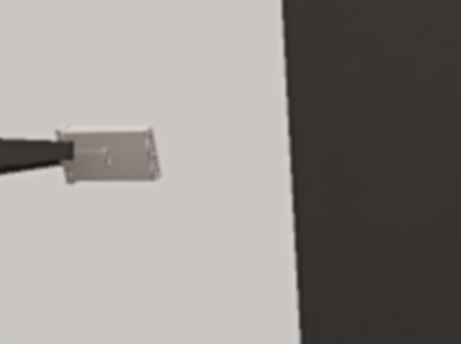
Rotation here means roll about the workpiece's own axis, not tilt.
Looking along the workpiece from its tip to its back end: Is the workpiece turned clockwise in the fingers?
no

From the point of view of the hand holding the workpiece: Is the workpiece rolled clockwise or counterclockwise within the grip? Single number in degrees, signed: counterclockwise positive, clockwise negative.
-21

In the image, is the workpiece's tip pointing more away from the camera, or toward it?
toward

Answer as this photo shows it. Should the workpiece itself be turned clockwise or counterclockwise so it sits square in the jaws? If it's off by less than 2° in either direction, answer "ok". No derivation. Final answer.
clockwise
